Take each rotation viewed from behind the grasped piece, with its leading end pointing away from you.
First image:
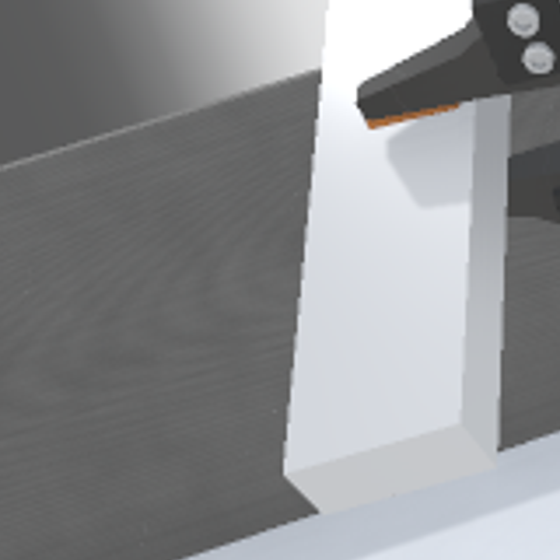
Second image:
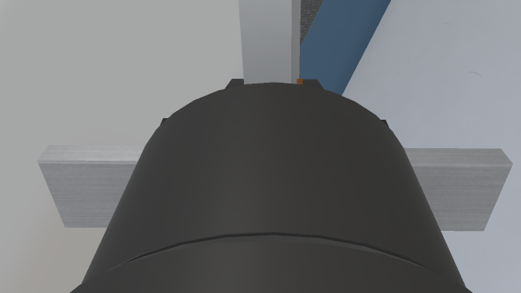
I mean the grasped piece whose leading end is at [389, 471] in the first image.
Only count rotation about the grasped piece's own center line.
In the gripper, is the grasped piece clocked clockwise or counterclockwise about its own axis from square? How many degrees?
Clockwise, 7.2°

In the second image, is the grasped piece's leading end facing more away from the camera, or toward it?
Away
